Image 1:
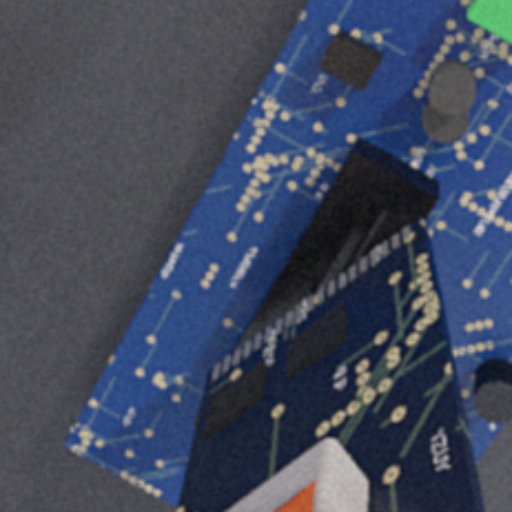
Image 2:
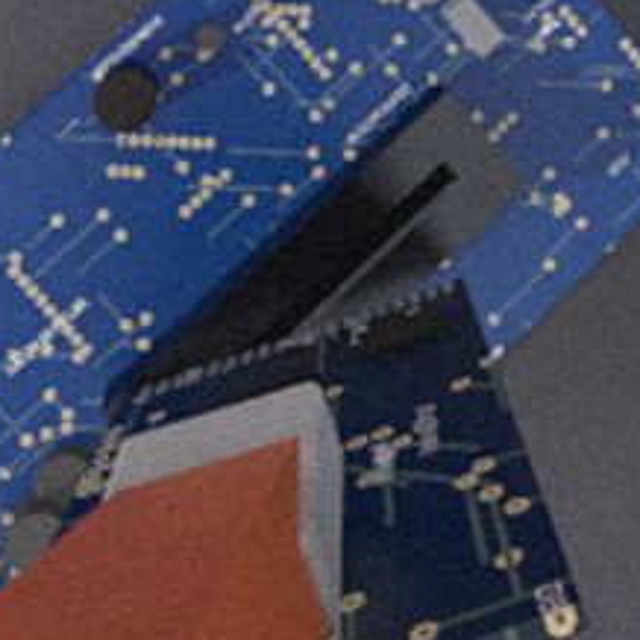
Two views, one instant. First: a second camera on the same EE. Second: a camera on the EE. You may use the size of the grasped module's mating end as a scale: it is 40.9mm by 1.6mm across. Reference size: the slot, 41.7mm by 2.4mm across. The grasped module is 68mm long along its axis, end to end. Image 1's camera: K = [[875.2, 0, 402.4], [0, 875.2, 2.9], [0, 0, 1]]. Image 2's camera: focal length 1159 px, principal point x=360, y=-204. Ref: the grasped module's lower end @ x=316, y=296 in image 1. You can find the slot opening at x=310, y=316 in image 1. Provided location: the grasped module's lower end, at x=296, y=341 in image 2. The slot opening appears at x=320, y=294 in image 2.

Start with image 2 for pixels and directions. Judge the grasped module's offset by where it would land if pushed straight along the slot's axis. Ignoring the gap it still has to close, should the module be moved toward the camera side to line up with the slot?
Yes
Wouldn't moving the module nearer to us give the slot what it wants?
Yes
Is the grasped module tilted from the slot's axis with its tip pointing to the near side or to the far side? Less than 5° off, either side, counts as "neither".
Far side
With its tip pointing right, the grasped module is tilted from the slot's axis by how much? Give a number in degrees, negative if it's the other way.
5
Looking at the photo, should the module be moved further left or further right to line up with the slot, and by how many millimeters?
Further right, 3.8 mm
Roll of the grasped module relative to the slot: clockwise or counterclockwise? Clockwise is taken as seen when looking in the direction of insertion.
Clockwise
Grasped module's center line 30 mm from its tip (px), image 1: x=309, y=440
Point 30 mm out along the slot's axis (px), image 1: x=269, y=449
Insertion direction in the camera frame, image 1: [0.07, -0.19, 0.98]
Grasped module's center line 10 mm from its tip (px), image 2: x=293, y=372
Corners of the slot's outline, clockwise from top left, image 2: x=178, y=414, x=444, y=165, x=456, y=179, x=191, y=429
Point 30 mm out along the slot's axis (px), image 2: x=350, y=418
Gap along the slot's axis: 2.8 mm
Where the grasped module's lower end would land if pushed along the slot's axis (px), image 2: x=295, y=331
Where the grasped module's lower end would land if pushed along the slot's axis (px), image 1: x=319, y=287
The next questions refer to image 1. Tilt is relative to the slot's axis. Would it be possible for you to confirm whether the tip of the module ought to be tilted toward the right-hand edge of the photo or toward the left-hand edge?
It ought to be tilted toward the right-hand edge.
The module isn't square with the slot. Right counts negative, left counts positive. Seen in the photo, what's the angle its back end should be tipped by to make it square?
8°
